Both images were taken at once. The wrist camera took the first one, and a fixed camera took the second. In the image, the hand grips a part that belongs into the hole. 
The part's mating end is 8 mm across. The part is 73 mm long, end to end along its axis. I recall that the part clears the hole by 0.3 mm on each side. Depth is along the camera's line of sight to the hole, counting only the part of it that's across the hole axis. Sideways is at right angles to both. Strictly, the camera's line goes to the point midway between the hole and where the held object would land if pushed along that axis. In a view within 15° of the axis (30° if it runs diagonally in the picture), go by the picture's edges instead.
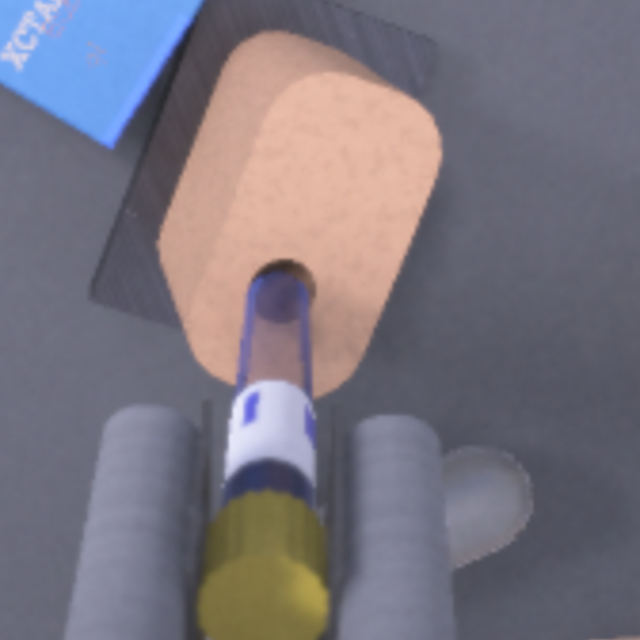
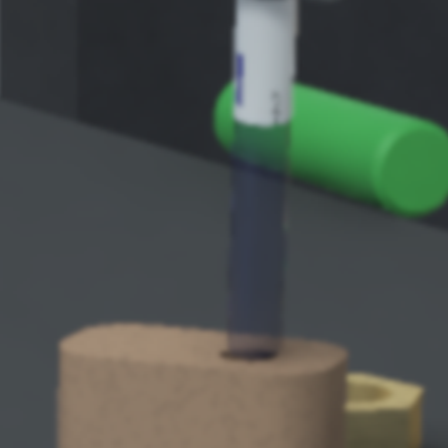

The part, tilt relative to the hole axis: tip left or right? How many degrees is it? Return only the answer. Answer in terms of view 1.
9.8° right
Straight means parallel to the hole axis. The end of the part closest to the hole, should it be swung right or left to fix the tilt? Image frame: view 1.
It should be swung left.
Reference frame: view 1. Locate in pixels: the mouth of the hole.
(282, 291)
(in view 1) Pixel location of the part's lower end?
(277, 300)
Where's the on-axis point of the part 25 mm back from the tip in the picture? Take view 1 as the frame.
(274, 375)
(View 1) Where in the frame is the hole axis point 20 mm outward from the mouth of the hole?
(315, 347)
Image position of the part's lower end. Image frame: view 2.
(254, 350)
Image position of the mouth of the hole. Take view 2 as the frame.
(247, 355)
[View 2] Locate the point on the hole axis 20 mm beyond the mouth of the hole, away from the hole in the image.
(251, 220)
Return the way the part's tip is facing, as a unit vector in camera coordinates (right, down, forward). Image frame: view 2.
[-0.03, 0.91, 0.41]
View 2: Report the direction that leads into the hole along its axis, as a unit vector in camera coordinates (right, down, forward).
[-0.02, 0.97, 0.22]
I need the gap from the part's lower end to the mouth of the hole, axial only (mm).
0.9
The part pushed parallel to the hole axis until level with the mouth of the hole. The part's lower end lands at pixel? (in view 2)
(253, 356)
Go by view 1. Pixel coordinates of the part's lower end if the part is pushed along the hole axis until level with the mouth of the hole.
(276, 298)
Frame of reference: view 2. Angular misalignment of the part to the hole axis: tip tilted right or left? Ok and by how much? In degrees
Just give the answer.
0.6° left
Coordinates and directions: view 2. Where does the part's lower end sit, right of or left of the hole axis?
right
